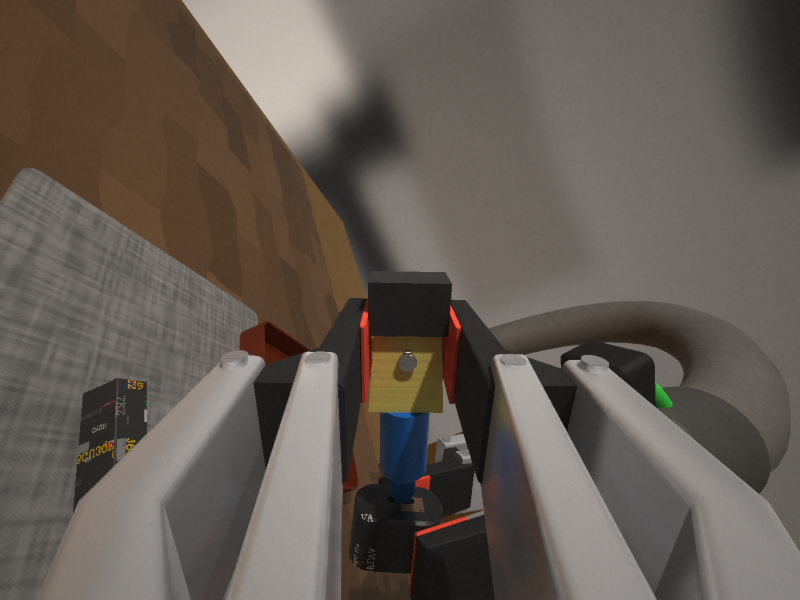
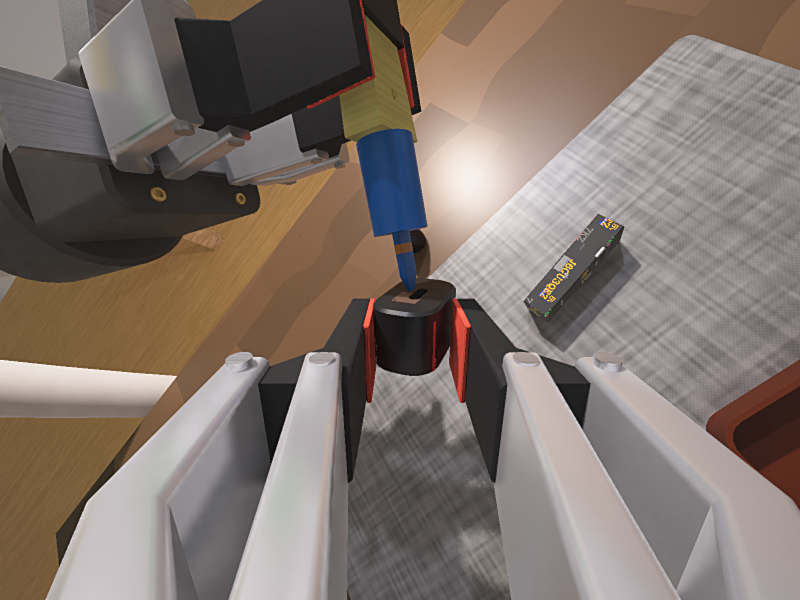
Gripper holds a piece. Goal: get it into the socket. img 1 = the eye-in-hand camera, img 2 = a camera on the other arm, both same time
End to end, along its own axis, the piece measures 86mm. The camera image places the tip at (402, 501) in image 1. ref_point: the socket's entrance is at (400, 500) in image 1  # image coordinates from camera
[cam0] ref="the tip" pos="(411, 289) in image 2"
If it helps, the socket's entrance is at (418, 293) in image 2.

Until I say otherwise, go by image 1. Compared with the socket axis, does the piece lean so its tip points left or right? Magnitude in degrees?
Right, 4 deg
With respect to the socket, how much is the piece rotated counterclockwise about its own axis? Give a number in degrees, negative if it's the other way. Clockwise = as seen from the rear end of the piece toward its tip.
-2
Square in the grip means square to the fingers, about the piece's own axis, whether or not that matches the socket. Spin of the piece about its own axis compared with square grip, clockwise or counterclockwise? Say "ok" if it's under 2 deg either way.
ok
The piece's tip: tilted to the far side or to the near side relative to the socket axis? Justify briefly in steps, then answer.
If it were straight, the piece would be seen about 54° from end-on
It's seen about 40° from end-on
Its rear end leans 54 - 40 = 14° to the near side, so its tip points to the far side
=> Far side
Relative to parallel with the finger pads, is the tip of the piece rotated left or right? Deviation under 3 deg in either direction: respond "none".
none
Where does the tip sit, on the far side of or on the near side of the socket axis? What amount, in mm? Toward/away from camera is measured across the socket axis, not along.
Near side, 2.2 mm
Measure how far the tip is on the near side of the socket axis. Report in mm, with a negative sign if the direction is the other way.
2.2
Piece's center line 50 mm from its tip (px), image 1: (405, 385)
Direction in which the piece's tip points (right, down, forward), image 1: [-0.02, 0.95, 0.32]
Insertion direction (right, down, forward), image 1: [-0.12, 0.99, 0.09]
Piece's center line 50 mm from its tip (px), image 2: (380, 117)
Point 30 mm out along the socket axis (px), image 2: (419, 191)
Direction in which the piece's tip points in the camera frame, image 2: [0.18, 0.97, 0.16]
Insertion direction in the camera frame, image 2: [0.01, 0.94, 0.35]
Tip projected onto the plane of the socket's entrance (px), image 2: (411, 293)
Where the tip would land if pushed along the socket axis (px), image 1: (401, 504)
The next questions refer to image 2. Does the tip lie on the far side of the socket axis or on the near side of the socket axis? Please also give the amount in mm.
Far side, 0.6 mm
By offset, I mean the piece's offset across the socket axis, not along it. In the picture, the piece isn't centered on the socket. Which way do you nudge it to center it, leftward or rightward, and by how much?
Rightward, 2.2 mm
